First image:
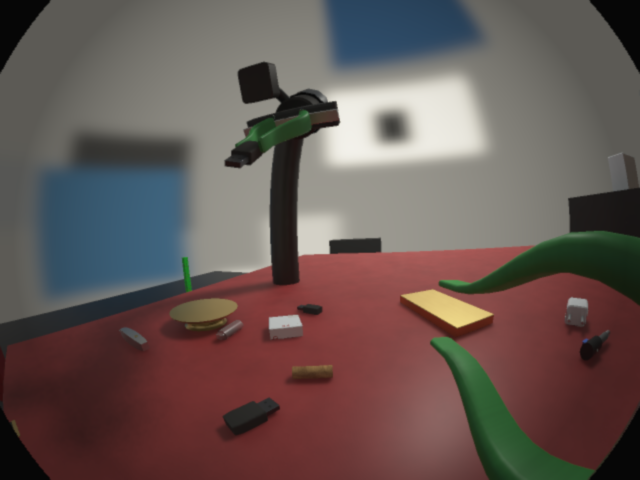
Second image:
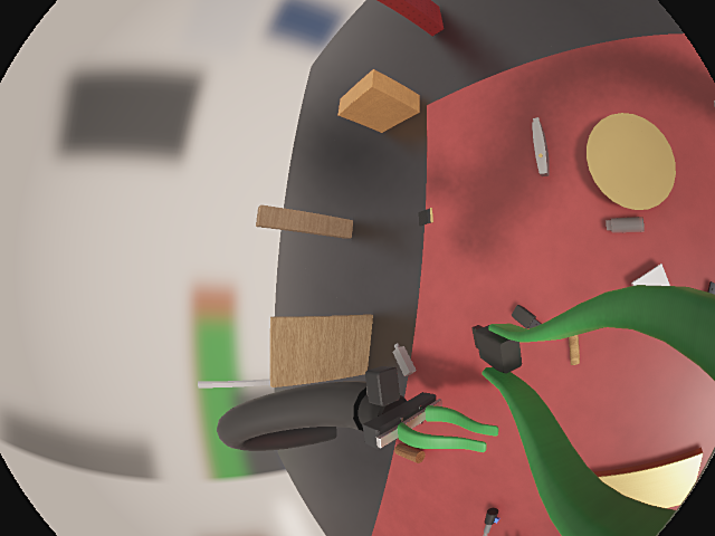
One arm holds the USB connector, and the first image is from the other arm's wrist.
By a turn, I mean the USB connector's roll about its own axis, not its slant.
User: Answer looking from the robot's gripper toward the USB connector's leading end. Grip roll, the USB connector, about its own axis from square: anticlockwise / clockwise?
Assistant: Anticlockwise

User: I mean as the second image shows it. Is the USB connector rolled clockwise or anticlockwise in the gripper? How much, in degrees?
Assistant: 19° anticlockwise

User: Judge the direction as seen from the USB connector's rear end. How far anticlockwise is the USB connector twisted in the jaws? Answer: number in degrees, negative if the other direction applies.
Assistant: 19
